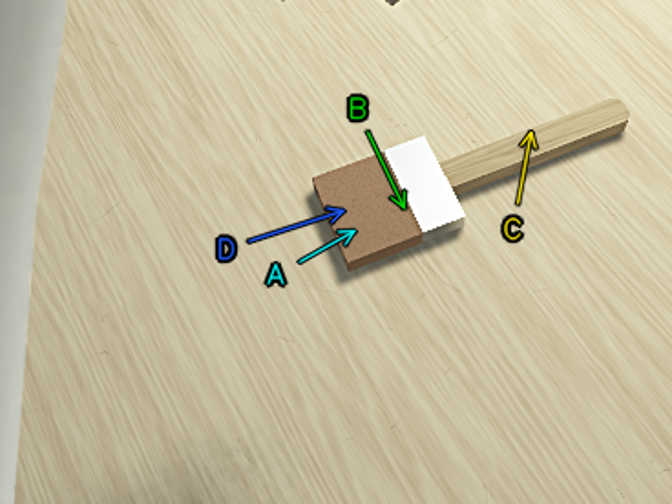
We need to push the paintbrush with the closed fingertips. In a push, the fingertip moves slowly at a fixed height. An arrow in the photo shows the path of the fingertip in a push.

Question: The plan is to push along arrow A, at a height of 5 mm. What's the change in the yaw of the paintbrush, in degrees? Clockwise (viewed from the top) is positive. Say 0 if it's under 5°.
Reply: 0
